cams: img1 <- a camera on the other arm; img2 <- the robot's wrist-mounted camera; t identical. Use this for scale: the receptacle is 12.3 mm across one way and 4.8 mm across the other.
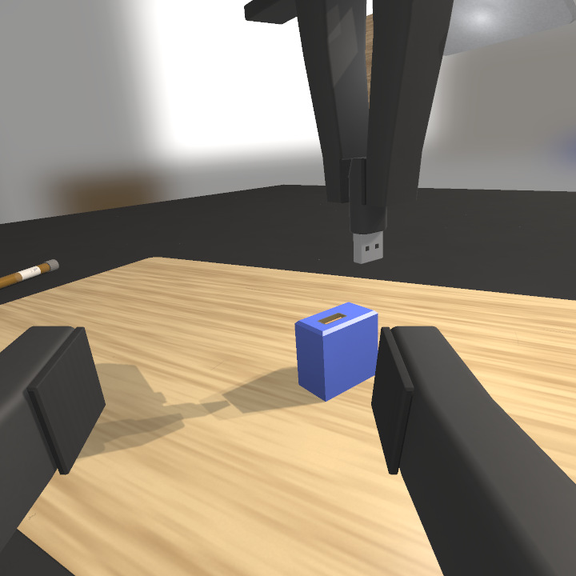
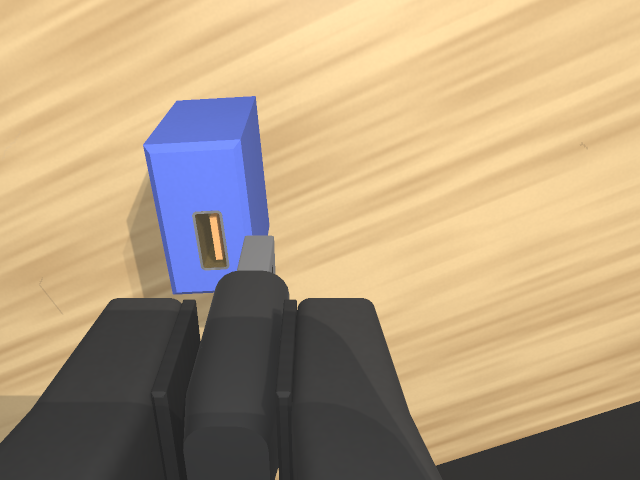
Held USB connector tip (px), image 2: (261, 268)
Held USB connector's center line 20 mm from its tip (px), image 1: (368, 210)
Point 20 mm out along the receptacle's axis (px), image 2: (193, 295)
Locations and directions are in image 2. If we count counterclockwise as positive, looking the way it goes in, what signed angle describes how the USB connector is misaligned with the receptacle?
-3°
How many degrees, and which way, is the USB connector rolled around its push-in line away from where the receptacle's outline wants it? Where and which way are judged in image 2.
3° clockwise.
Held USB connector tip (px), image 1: (368, 260)
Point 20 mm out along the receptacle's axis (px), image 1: (330, 274)
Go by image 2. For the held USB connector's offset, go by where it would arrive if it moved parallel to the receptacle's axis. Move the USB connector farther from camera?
Yes
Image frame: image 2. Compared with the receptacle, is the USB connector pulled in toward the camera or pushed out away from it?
Pulled in
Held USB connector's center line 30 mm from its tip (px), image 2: (239, 403)
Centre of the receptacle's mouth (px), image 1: (332, 318)
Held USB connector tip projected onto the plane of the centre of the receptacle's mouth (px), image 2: (272, 199)
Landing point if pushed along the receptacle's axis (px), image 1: (368, 321)
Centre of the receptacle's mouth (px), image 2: (211, 241)
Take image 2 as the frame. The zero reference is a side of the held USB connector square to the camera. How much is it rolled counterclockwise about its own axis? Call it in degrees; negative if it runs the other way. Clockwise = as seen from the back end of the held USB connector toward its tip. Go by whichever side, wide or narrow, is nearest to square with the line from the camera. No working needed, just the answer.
11
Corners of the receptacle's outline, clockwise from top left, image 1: (318, 321), (338, 313), (346, 315), (325, 324)
